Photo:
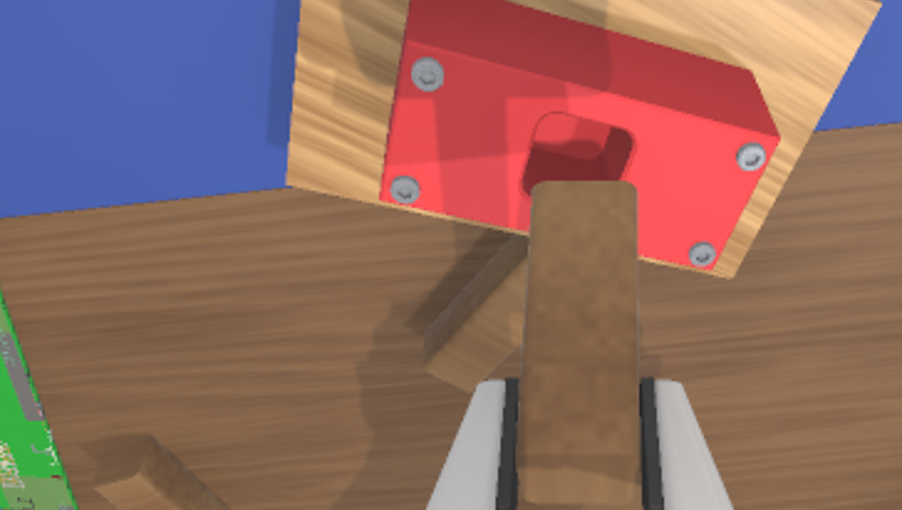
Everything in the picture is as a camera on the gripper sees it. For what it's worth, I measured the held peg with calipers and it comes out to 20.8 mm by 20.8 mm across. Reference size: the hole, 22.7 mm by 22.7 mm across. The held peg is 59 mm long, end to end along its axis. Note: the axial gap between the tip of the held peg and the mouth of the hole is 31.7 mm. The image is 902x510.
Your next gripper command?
Swing the held peg's rear end 7 deg to the right and 13 deg toward the viewer, pivoting on its tip. Twist it 20 deg clockwise, as seen from its rear end. Move the held peg 8.1 mm away from the viewer. Then push it straight in.

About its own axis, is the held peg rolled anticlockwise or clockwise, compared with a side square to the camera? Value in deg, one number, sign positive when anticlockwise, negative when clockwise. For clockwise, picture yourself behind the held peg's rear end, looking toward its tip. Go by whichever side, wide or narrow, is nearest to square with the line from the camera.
3

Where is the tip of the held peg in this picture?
(585, 217)

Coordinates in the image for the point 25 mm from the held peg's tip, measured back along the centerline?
(583, 318)

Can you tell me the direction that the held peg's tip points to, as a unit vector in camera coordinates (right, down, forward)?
[0.02, -0.88, 0.47]

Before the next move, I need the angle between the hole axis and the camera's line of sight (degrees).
32
